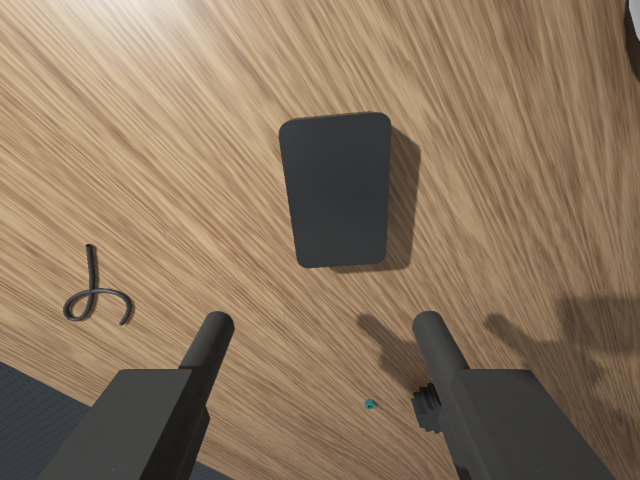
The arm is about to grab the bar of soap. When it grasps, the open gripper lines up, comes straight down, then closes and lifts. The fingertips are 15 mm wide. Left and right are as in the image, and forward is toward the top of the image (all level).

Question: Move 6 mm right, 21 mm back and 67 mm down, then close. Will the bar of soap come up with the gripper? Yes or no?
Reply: No

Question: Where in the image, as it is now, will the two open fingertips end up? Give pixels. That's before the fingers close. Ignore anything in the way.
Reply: (276, 271) and (384, 271)

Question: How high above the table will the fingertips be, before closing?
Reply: 13 mm

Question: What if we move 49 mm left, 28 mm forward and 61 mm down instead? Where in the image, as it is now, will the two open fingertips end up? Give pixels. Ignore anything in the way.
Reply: (175, 207) and (302, 206)

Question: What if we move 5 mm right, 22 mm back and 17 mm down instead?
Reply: (261, 328) and (405, 328)

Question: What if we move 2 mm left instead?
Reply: (230, 322) and (407, 321)

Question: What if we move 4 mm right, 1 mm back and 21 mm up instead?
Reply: (228, 368) and (440, 368)
